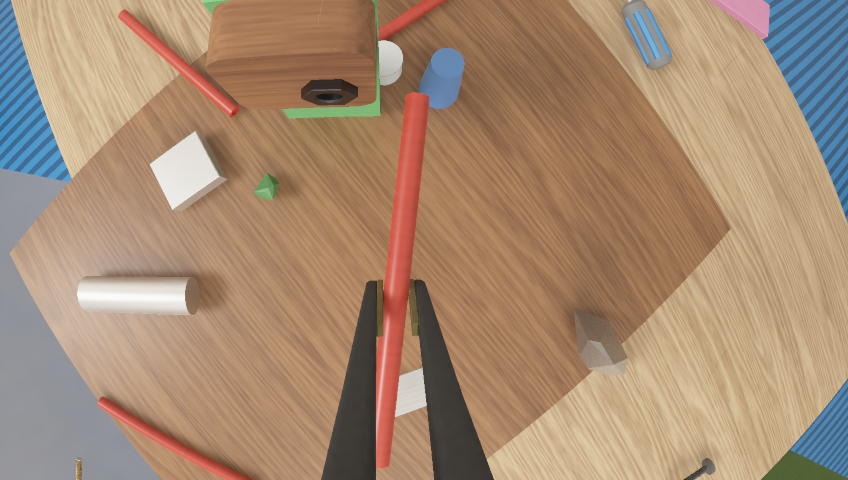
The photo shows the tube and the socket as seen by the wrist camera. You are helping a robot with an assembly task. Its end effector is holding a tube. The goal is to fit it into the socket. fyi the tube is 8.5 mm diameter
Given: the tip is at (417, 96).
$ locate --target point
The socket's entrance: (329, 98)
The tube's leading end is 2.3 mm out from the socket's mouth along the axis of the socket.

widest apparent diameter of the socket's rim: 27 px
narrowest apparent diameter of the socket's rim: 8 px
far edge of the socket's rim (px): (330, 102)
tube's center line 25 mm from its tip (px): (410, 164)
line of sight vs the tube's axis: 70 degrees
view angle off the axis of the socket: 72 degrees
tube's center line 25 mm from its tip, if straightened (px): (418, 165)
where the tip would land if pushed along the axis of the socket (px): (417, 90)

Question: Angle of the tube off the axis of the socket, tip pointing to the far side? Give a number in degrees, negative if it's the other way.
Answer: 2

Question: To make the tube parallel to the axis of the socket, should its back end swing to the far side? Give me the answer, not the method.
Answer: yes

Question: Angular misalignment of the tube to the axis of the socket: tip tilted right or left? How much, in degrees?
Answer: 7 degrees right

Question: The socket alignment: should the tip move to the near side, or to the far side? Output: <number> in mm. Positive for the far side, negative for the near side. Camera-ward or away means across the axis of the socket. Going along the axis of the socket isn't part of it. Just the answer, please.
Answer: 8.4

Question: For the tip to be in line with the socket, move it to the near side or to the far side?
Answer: far side
